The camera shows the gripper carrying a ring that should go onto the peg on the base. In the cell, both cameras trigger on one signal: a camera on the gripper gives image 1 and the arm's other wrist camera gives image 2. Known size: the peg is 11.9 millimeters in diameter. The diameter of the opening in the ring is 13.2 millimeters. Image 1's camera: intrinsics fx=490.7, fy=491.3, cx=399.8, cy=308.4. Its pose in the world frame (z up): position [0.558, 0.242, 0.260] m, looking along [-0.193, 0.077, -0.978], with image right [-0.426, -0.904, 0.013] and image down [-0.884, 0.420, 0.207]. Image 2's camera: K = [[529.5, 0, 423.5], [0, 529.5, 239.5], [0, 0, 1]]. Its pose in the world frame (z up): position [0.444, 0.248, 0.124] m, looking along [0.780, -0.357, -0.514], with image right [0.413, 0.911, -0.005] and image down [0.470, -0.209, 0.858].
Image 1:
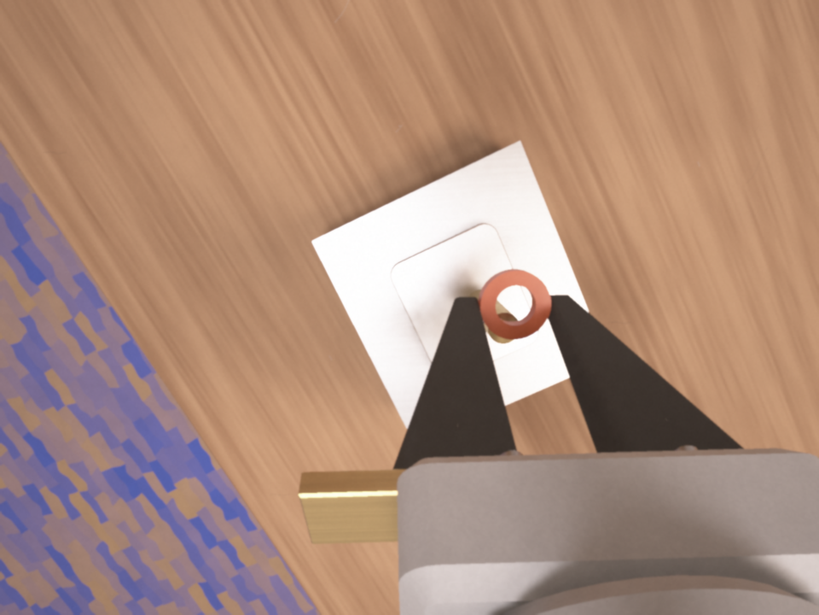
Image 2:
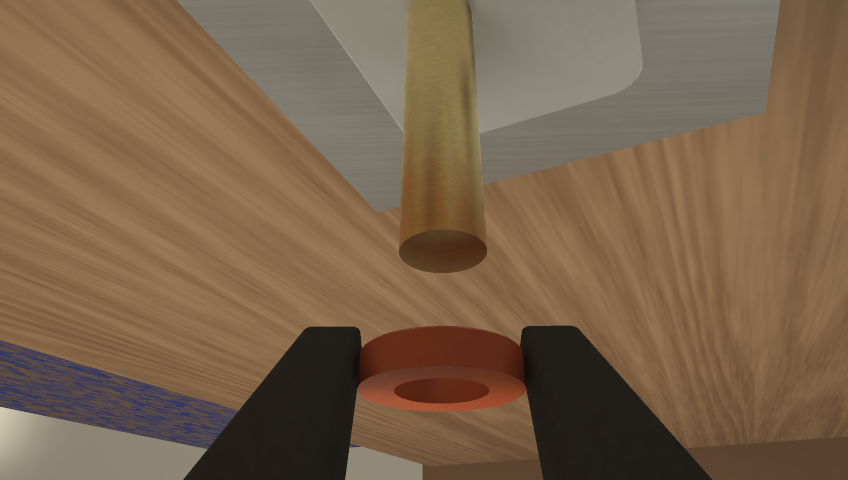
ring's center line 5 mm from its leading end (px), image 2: (441, 390)
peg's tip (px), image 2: (442, 252)
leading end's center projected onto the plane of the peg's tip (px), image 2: (440, 290)
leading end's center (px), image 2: (441, 355)
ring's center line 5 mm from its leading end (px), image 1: (515, 305)
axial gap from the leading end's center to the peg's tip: 10 mm
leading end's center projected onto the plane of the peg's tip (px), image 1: (505, 297)
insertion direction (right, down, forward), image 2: [0.00, -0.86, 0.51]
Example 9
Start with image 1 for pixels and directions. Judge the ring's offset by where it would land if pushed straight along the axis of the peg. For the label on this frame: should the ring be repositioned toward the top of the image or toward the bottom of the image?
Bottom
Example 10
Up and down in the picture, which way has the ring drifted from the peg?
Up
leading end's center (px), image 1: (512, 302)
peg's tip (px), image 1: (504, 328)
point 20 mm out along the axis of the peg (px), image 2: (445, 404)
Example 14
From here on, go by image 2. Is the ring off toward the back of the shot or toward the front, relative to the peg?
Toward the back
